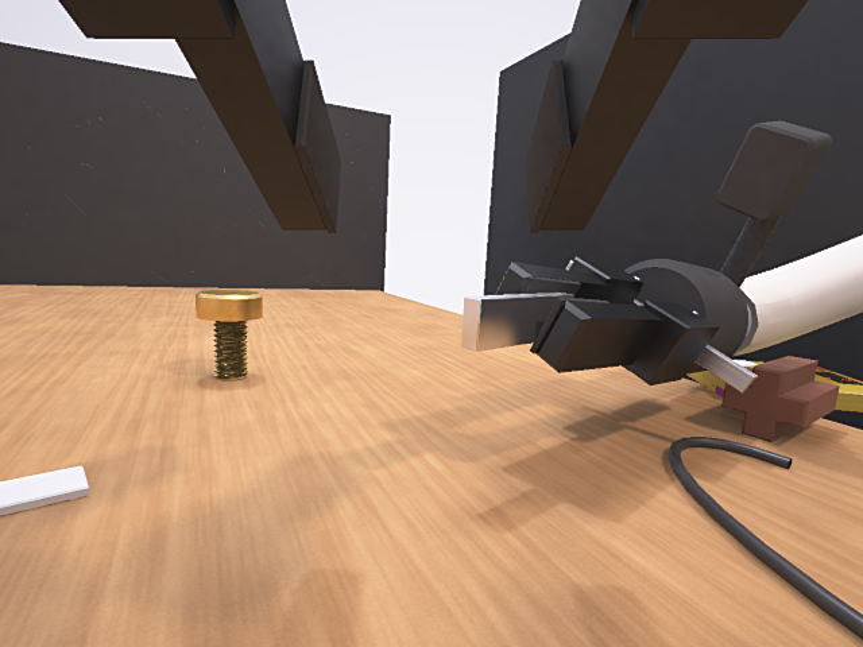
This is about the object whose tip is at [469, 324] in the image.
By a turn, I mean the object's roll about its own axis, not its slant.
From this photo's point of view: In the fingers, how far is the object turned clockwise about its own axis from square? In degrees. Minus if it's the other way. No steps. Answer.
-24

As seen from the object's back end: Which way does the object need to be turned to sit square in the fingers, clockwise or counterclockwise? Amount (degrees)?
24° counterclockwise
